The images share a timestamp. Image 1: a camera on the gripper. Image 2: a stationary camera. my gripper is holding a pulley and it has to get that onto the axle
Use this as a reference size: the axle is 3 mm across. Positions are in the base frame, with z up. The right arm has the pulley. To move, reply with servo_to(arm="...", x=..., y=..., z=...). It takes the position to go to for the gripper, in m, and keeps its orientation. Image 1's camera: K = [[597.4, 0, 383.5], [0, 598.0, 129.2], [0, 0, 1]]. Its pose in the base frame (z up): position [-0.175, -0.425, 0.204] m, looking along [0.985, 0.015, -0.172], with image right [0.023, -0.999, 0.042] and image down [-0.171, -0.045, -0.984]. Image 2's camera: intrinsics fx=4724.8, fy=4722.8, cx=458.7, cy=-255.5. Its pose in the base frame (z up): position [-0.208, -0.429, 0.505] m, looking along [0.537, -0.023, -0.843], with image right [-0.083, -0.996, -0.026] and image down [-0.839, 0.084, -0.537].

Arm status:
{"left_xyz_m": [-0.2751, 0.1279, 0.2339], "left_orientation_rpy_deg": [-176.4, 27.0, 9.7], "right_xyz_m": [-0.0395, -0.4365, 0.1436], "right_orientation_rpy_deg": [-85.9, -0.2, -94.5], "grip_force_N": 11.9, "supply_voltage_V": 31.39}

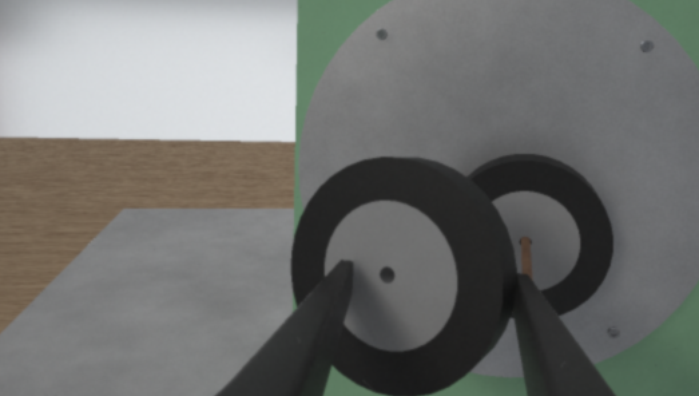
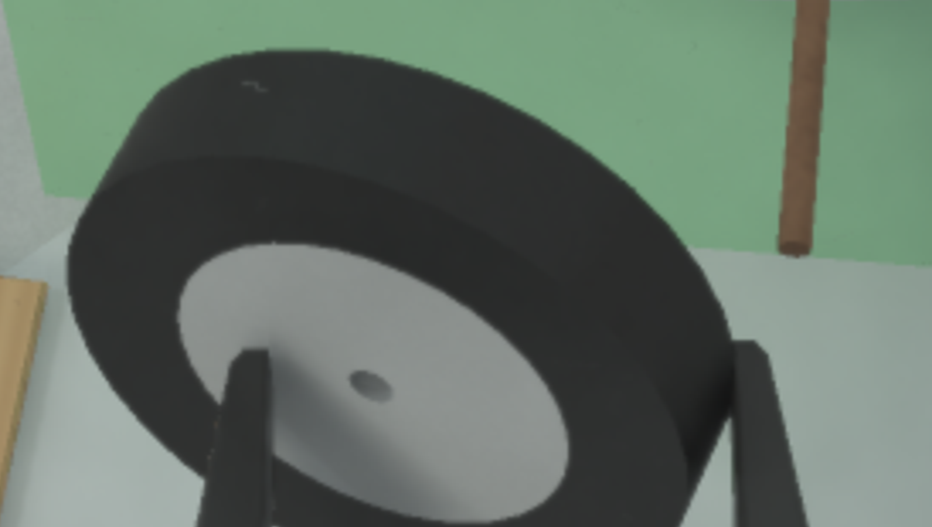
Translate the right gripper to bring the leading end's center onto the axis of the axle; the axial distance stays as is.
servo_to(arm="right", x=-0.0453, y=-0.4665, z=0.1343)
